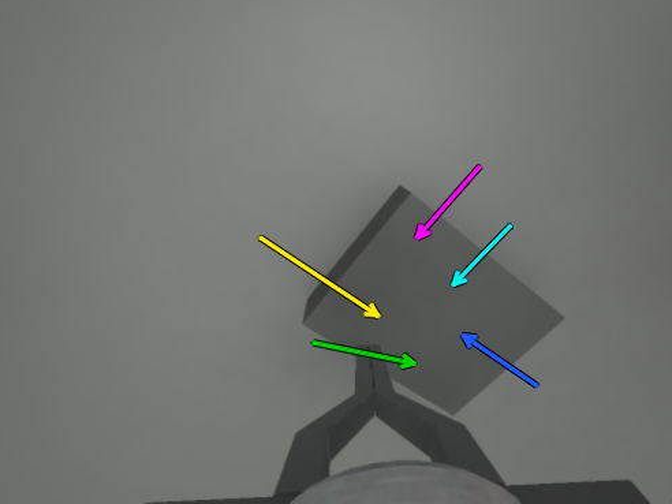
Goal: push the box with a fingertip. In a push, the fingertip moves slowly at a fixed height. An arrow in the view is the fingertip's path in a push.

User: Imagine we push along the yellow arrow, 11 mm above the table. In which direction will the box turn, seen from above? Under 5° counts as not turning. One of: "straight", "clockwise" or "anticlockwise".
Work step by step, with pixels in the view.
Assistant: The push goes from (260, 238) to (377, 315).
In the view, it goes mostly right.
The center of mass is at (428, 307).
The push's line passes below the center of mass.
Pushing right, below the center of mass, turns it counterclockwise.
Answer: anticlockwise
